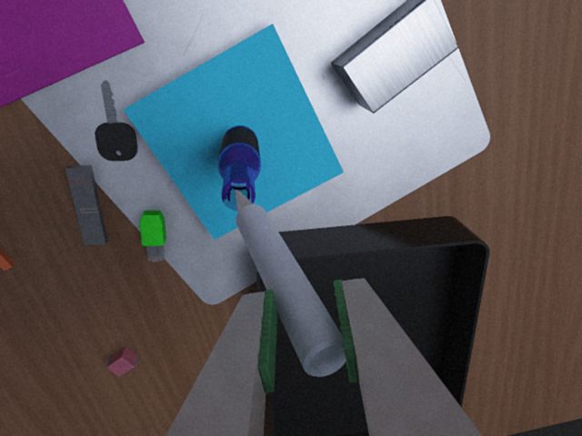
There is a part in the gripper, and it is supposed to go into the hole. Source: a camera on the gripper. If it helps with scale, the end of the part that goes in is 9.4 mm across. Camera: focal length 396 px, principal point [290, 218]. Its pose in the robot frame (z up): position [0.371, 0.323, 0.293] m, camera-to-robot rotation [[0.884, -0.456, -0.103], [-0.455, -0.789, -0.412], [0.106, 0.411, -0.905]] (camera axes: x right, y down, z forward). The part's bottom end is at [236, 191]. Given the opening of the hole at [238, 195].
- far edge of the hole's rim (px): [238, 206]
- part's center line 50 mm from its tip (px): [269, 252]
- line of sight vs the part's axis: 28.8 degrees
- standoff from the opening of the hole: 2 mm
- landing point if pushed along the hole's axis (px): [236, 190]

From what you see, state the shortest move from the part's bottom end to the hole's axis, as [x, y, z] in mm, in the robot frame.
[-0.6, -2.4, 0.0]

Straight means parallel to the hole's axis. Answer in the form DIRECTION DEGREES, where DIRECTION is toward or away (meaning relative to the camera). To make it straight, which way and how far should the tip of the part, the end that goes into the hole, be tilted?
away 4.7

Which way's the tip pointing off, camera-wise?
Toward the camera.

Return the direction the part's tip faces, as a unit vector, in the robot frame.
[-0.17, 0.20, -0.97]

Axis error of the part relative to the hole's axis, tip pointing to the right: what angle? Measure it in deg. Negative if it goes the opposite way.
-14.4

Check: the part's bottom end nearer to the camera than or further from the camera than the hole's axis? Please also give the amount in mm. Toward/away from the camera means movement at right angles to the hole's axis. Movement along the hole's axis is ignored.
nearer, 2 mm

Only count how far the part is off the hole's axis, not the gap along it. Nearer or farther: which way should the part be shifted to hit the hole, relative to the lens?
Farther
